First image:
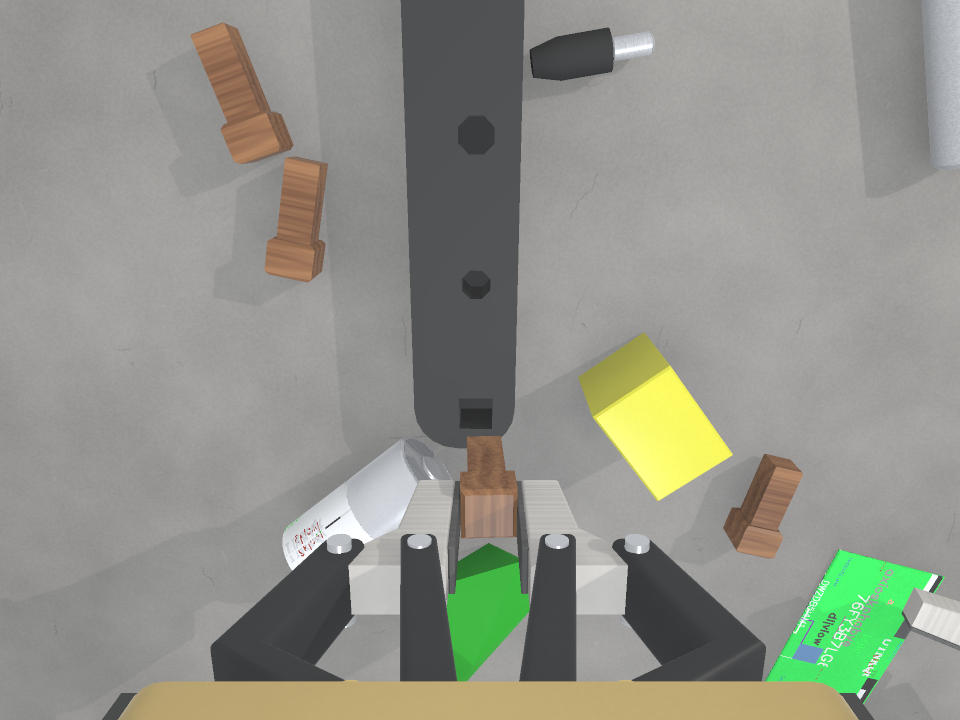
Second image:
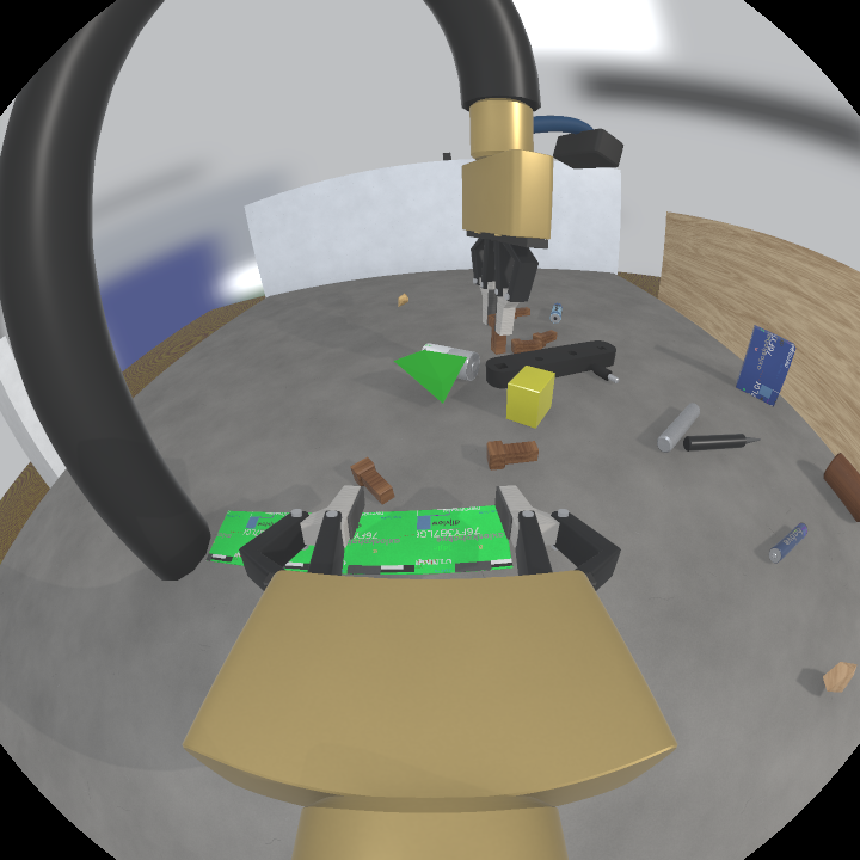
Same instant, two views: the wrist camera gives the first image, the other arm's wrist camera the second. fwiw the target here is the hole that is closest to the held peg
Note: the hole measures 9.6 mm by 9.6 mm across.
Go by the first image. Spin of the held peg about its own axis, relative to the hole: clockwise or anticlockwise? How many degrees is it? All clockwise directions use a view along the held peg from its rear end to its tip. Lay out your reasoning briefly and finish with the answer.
Across its tip, its midline runs from [467, 451] to [500, 450]
Matched to the hole, that would run from [467, 451] to [500, 450]
So it's rolled about 0°
=> 0°
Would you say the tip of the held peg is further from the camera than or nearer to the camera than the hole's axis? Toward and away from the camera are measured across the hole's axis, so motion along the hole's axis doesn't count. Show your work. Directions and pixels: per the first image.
The first image: tip at [483, 451], hole at [475, 413]
The second image: tip at [498, 351], hole at [501, 365]
Let g be the gap along the axis, d the offset away from the first image's camera, and s the offset to the right in the first image
s ≈ 2.6 mm
In the first image it looks 9.9 mm out along the axis: 0.41 g + 0.91 d - 0.02 s = 9.9
In the second image it looks 11.9 mm out along the axis: 0.89 g - 0.19 d - 0.41 s = 11.9
Solving: g = 15.4 mm, d = 4.0 mm
=> further
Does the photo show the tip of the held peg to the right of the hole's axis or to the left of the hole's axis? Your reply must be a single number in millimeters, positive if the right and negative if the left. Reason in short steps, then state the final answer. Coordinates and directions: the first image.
Tip at [483, 451], hole at [475, 413]
Gap along the axis ≈ 15.4 mm
Pushed straight in, it lands at [484, 426]
Its miss has a component of 9.0 px to the right
Scale that way ≈ 3.44 px/mm
Offset = 9.0 / 3.44 = 2.6 mm
=> +2.6
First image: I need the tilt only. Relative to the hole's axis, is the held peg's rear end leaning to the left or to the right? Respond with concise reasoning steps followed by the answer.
Tip at [483, 451]
30 mm back along its center line: [488, 512]
If it were straight, that would be at [483, 512]
The difference has a component of 5.8 px to the right
At about 4.43 px/mm, that's 5.8 / 4.43 = 1.3 mm
Its rear end leans asin(1.3 / 30) = 2° that way, so its tip points to the left
=> right
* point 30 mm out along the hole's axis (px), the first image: [473, 463]
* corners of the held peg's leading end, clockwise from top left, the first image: [466, 436], [500, 435], [500, 465], [467, 466]
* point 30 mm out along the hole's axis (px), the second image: [501, 333]
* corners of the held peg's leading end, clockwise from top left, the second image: [491, 350], [500, 348], [505, 353], [495, 354]
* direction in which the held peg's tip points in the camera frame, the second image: [0.09, 0.76, 0.64]
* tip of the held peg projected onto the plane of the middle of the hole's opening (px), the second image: [498, 368]
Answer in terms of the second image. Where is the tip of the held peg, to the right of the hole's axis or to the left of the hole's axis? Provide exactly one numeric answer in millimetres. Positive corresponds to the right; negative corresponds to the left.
-2.6
